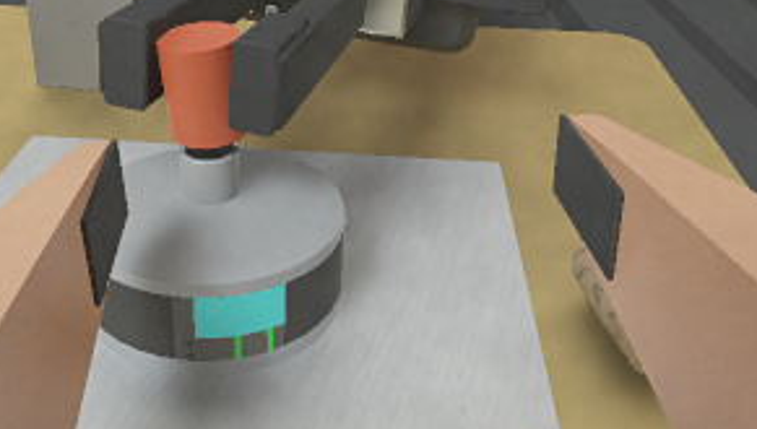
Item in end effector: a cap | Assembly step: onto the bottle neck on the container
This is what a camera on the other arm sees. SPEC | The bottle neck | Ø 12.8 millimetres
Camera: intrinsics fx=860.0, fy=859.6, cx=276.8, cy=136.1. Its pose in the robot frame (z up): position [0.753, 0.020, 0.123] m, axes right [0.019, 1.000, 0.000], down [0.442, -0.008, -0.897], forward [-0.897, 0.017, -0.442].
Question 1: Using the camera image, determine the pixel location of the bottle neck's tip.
(208, 148)

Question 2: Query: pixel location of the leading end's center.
(211, 130)

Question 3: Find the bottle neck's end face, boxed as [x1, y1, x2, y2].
[179, 135, 238, 162]

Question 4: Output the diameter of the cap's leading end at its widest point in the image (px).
79 px

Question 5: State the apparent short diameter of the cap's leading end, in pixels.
35 px

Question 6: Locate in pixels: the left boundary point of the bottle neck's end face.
(178, 149)

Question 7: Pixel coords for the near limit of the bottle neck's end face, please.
(209, 162)

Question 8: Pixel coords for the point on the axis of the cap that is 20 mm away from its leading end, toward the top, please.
(198, 43)

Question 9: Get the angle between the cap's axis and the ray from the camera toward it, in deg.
63°

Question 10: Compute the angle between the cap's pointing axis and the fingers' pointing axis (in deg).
95°

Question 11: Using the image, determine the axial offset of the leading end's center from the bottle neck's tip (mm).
3.4 mm

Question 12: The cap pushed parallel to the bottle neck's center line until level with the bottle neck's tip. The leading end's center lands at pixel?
(211, 144)

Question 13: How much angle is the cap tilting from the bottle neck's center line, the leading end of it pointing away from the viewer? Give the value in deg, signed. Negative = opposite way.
1

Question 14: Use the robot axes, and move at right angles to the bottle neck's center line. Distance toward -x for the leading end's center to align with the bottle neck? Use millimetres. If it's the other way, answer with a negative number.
-1.8

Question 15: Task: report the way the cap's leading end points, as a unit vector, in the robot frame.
[-0.02, 0.09, -1.00]

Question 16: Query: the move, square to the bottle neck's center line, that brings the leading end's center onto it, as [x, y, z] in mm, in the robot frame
[1.8, -0.5, 0.0]

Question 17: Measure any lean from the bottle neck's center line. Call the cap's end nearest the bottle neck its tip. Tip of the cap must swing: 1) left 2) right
1

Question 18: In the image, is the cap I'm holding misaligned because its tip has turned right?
Yes

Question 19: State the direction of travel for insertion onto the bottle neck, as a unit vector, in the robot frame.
[0.00, 0.00, -1.00]
